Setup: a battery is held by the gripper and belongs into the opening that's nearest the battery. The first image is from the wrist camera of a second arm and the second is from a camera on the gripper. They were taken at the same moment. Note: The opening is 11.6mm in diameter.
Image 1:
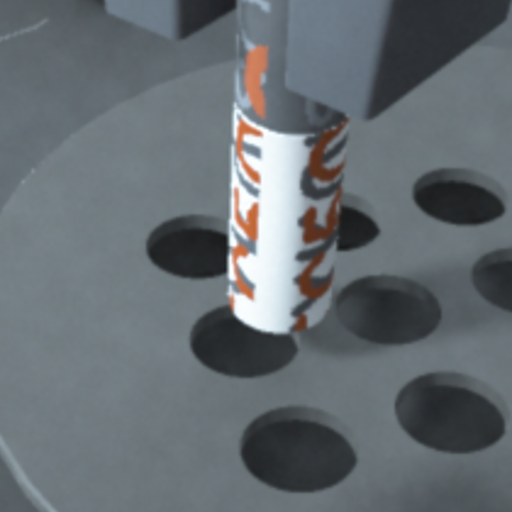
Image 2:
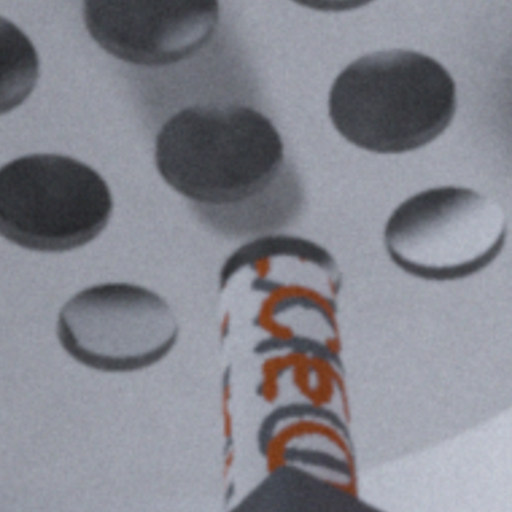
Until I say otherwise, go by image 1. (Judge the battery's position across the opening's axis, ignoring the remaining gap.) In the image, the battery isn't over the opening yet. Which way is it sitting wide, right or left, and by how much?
Right, 3.5 mm
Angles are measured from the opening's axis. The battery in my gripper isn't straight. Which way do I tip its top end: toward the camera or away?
Away from the camera.
